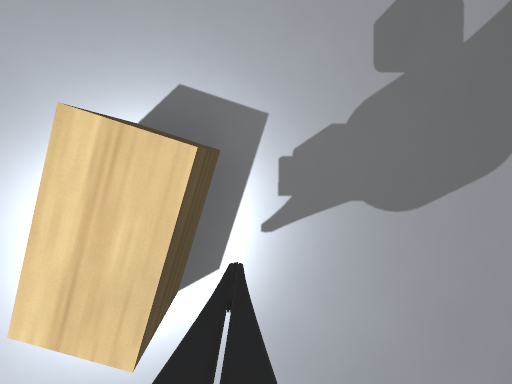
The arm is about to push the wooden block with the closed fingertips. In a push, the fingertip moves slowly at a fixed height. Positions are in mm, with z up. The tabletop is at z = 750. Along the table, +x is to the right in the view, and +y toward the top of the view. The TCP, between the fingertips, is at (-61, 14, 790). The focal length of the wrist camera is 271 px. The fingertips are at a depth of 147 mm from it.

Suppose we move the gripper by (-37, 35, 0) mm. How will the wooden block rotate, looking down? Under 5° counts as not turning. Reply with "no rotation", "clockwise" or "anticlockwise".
anticlockwise

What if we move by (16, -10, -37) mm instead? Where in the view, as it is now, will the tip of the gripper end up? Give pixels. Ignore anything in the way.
(263, 258)

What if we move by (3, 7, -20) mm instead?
(243, 242)

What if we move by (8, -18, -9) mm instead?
(250, 290)
